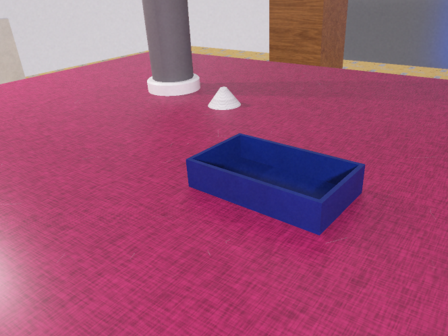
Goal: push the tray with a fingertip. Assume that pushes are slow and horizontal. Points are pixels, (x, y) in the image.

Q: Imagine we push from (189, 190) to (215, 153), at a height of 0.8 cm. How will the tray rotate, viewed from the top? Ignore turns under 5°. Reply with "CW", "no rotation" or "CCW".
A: CW
